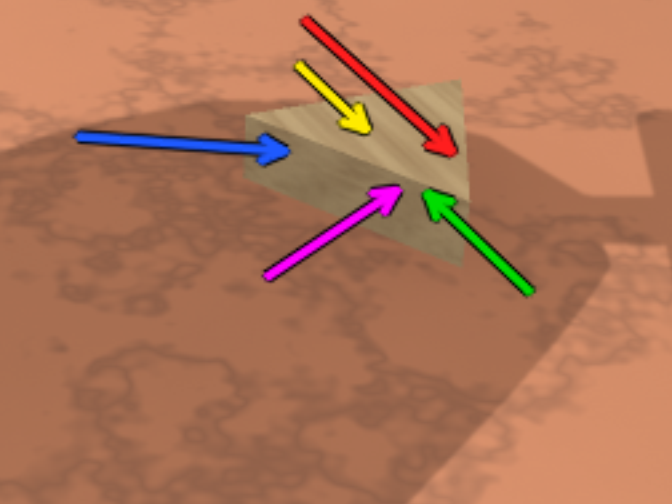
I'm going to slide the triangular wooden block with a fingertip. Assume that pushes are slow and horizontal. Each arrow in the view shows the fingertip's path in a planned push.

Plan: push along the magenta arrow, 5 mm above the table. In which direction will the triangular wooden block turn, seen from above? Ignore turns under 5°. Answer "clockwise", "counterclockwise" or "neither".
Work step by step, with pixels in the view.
The push goes from [268, 276] to [396, 190].
In the view, it goes mostly right.
The center of mass is at [388, 160]. Projected to the push's height, it's at [387, 169].
The push's line passes below the center of mass.
Pushing right, below the center of mass, turns it counterclockwise.
Answer: counterclockwise
